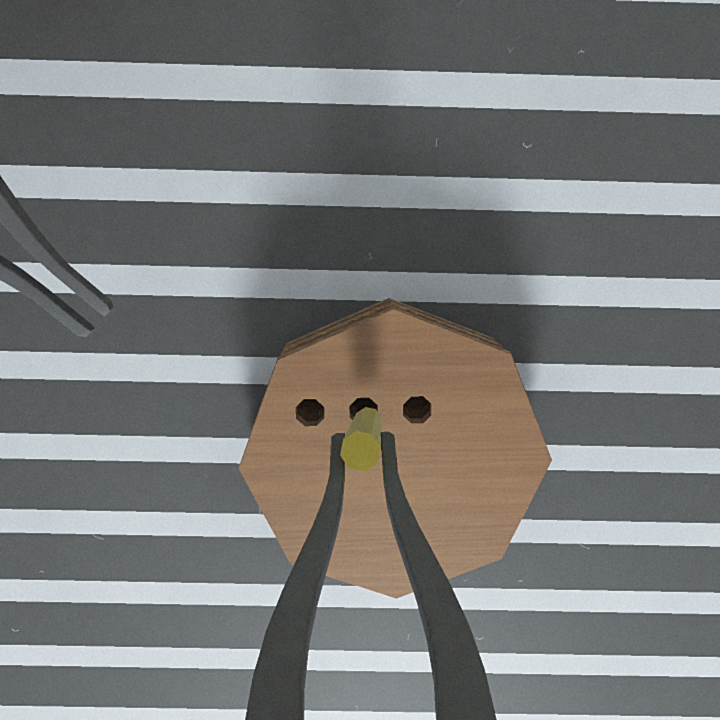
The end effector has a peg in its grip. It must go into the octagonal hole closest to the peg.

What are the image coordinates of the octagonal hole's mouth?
[363, 411]
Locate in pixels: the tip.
[368, 420]
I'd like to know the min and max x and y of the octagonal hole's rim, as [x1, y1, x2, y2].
[349, 397, 378, 424]
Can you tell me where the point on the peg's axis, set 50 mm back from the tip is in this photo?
[363, 440]
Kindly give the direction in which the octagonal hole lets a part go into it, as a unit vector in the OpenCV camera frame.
[0.00, -0.25, 0.97]
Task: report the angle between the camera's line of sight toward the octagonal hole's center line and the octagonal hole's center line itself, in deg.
20°
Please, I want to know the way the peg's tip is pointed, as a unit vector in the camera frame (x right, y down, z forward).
[0.05, 0.00, 1.00]
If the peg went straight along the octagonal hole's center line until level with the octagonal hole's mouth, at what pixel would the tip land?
[367, 413]
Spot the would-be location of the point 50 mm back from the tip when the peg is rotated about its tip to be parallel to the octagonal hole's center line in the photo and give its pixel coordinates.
[371, 478]
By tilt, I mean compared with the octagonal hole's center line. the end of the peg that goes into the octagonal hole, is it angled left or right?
right
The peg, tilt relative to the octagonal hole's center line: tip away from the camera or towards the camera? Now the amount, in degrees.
away, 14°
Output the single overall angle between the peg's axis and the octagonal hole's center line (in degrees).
14°
